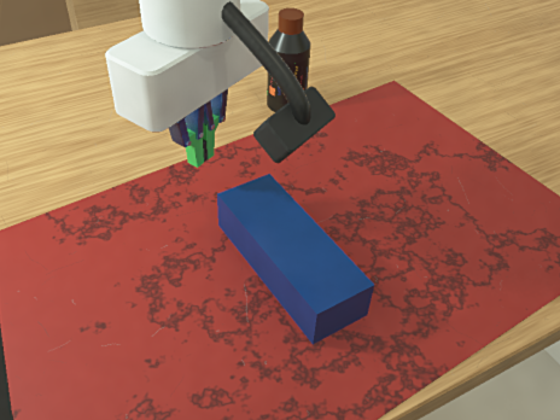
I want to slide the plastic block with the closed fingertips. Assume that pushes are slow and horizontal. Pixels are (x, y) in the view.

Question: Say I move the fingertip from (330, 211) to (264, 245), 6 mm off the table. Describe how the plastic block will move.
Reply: It slides, and turns counterclockwise by about 40° (seen from above).
